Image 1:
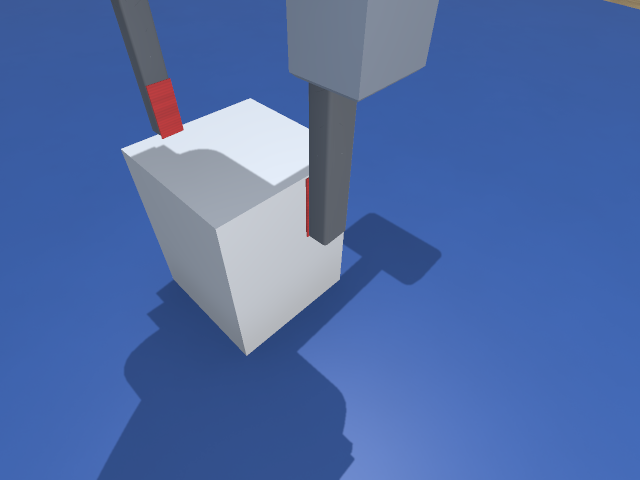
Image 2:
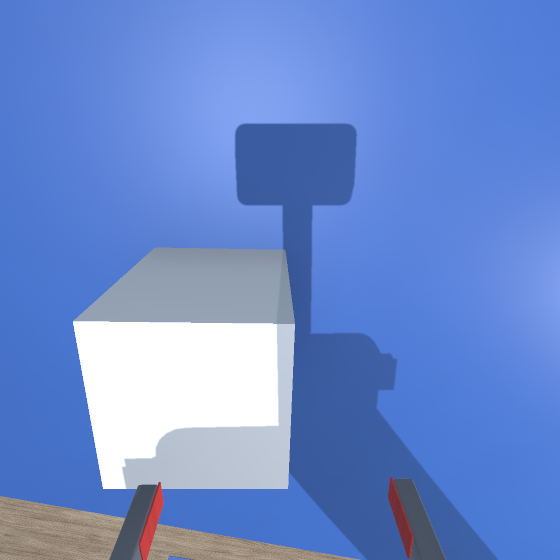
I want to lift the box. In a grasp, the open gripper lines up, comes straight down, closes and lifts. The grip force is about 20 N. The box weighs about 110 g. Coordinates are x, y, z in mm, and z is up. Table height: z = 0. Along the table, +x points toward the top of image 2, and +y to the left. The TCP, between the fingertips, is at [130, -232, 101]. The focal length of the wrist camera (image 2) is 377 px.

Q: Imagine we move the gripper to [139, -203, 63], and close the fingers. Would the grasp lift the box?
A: Yes.

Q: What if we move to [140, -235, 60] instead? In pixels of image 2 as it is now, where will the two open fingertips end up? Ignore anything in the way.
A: [193, 390] and [370, 387]

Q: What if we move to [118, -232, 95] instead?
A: [170, 501] and [380, 496]
